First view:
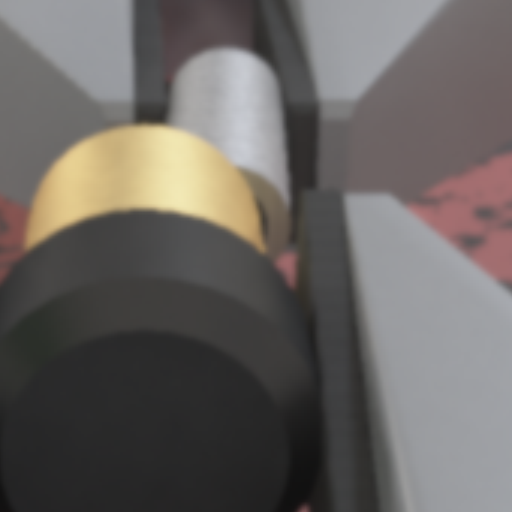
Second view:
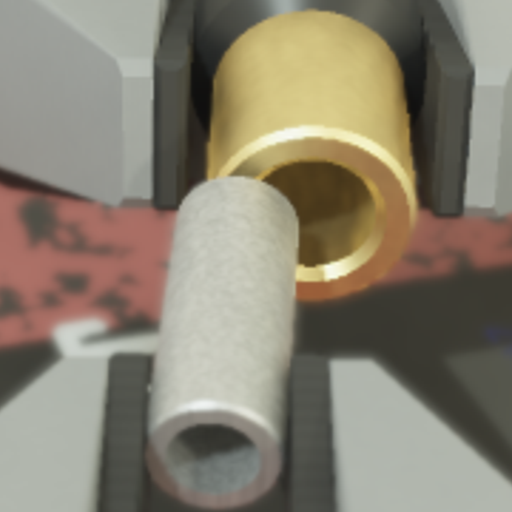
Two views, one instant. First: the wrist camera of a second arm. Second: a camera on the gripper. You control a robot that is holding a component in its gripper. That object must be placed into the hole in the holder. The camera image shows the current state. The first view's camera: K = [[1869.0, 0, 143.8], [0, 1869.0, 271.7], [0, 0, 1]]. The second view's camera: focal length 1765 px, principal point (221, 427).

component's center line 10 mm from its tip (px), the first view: (224, 157)
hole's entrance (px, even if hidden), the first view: (144, 231)
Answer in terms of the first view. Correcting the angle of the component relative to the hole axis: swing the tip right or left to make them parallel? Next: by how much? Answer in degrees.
2° right
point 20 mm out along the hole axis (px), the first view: (144, 106)
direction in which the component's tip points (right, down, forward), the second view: [0.07, -0.66, 0.75]
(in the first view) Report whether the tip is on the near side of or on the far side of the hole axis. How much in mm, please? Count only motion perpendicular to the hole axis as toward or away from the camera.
0.3 mm to the far side
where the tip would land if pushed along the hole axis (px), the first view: (224, 232)
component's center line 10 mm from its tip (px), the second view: (225, 336)
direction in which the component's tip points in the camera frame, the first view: [-0.04, 0.42, -0.91]
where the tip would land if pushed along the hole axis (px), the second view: (237, 219)
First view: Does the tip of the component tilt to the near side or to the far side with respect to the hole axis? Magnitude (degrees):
0°
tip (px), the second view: (237, 228)
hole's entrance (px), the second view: (311, 220)
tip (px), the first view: (224, 226)
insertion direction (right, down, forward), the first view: [0.00, 0.41, -0.91]
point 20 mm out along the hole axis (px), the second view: (316, 457)
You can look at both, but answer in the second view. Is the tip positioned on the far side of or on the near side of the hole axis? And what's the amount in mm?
0.1 mm to the near side
